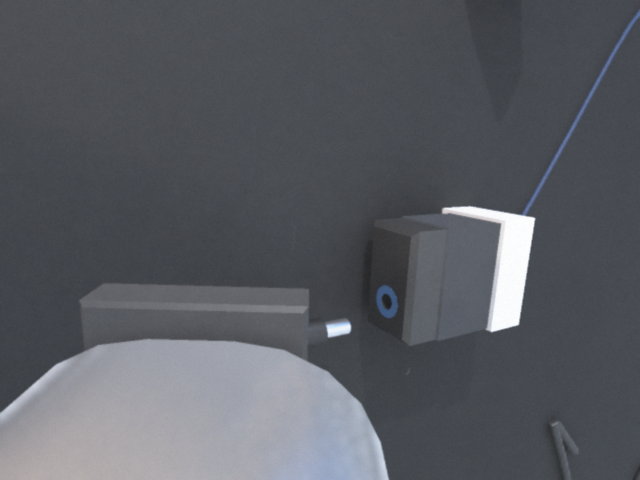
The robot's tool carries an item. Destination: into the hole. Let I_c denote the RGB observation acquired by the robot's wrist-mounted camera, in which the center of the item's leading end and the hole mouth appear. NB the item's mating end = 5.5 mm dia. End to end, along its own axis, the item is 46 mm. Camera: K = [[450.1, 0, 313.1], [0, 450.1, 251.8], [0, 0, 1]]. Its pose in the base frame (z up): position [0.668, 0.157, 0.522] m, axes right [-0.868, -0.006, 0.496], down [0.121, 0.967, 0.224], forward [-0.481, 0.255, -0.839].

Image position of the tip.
[348, 325]
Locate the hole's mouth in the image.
[386, 301]
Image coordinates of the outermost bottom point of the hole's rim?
[388, 309]
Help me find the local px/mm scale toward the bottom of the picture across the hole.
2.8
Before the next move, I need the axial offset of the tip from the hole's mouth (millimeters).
15.4
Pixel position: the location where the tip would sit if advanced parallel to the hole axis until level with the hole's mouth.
[383, 318]
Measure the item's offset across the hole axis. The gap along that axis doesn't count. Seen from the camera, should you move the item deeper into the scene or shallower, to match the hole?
Shallower
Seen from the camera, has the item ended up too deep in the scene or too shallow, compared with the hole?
Too deep
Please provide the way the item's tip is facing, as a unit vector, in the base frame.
[-1.00, 0.04, 0.00]
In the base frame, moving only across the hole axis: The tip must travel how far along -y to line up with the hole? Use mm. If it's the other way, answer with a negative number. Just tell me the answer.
6.9
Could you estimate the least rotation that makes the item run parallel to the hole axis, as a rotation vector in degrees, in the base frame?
[0, 0, 0]
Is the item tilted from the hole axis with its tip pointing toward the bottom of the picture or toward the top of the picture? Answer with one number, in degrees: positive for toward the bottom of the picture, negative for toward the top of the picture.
0
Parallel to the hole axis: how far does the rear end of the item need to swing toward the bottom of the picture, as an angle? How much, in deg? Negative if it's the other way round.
0
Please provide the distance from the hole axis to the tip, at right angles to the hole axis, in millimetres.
7.0
